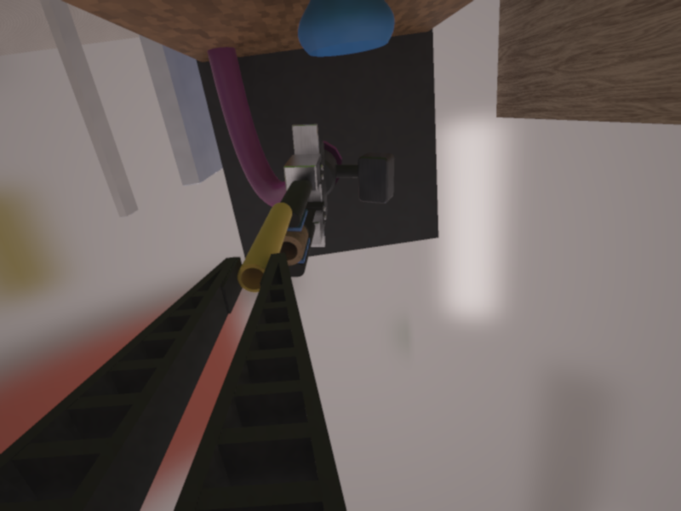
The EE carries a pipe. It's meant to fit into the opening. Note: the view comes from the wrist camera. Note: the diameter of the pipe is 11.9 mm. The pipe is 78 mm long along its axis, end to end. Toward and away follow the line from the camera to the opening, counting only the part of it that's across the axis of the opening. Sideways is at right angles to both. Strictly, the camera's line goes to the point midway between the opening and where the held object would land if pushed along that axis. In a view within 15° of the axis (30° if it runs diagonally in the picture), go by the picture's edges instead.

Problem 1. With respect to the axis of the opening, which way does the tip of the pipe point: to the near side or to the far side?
Far side
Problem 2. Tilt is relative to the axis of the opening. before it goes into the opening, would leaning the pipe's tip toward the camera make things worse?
no
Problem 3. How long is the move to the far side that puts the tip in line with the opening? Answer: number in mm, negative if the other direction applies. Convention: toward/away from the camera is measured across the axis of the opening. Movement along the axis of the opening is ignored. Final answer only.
23
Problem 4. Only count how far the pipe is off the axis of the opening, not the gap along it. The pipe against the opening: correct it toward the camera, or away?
away
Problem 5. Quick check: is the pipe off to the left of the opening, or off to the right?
It's off to the left.
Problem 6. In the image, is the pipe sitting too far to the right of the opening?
No
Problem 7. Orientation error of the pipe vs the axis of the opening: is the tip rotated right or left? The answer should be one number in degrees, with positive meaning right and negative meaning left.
-2
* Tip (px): (281, 212)
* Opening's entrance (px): (287, 251)
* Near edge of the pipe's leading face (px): (285, 203)
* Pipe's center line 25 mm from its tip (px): (274, 228)
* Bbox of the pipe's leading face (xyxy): [270, 202, 292, 222]
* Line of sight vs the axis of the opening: 28 deg
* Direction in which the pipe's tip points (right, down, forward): [-0.01, -0.41, 0.91]
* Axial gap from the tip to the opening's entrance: 4 mm
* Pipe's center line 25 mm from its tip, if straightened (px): (272, 229)
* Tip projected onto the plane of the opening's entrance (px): (282, 210)
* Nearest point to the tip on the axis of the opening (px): (286, 253)
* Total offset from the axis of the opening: 26 mm
